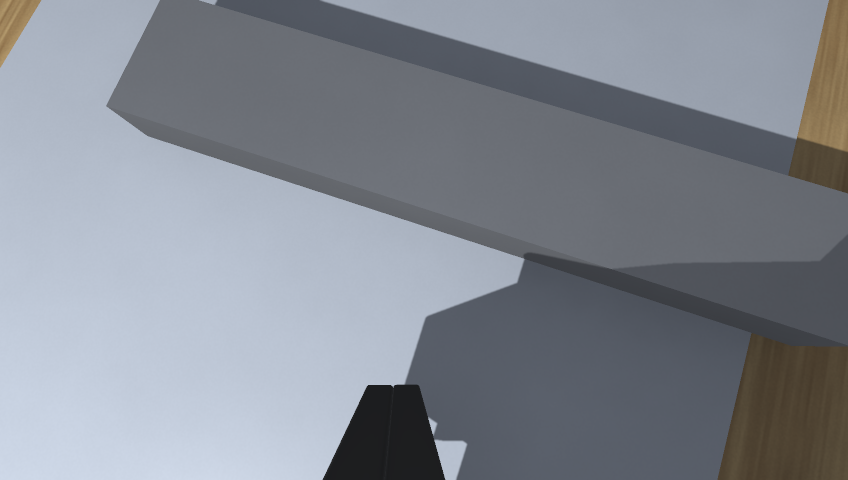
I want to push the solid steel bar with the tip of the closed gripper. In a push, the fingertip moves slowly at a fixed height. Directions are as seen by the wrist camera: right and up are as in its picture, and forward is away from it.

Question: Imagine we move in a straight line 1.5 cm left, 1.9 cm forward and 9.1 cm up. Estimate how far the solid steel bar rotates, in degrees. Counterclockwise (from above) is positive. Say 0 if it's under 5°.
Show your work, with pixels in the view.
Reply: The push goes from (394, 405) to (350, 90).
In the view, it goes mostly up.
The center of mass is at (473, 165). Projected to the push's height, it's at (475, 159).
The push's line passes left of the center of mass.
Pushing up, left of the center of mass, turns it clockwise.
Answer: -18

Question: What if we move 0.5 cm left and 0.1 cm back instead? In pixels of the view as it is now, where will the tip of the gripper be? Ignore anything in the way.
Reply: (376, 406)
